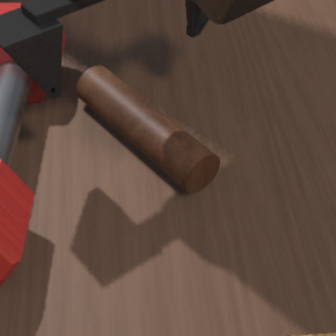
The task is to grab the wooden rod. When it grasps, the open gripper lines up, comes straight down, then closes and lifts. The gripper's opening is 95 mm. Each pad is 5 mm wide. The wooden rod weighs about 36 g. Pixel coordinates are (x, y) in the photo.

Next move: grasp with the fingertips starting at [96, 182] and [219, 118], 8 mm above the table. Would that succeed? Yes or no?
Yes
